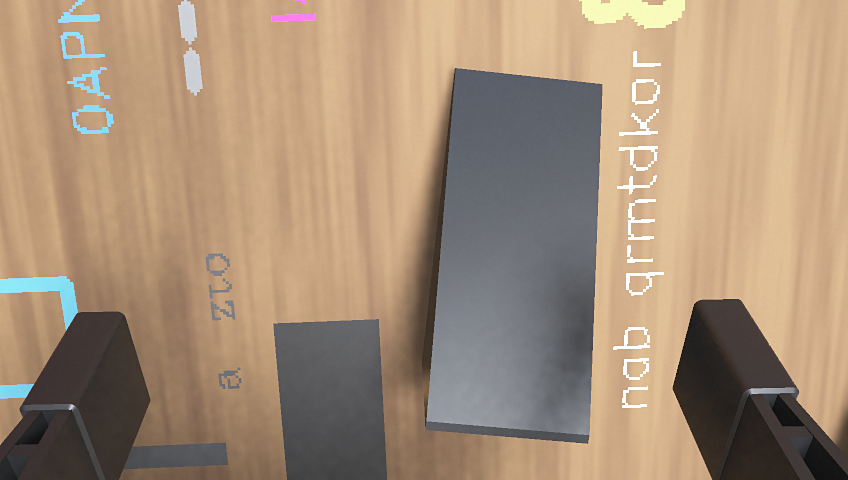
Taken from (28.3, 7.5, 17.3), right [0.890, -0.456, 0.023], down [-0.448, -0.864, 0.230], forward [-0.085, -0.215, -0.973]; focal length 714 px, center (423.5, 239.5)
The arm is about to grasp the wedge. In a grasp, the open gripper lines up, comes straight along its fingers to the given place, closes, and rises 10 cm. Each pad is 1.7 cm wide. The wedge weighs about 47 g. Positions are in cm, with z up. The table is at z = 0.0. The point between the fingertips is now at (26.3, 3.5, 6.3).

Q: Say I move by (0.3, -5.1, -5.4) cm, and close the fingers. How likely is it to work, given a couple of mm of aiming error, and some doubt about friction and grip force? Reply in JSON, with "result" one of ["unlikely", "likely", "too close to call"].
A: {"result": "unlikely"}

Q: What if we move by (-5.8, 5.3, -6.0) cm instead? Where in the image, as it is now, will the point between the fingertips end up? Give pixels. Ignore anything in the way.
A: (91, 177)

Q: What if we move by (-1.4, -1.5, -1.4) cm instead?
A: (382, 419)

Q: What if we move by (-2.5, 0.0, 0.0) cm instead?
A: (279, 417)

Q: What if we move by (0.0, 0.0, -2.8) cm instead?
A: (411, 299)
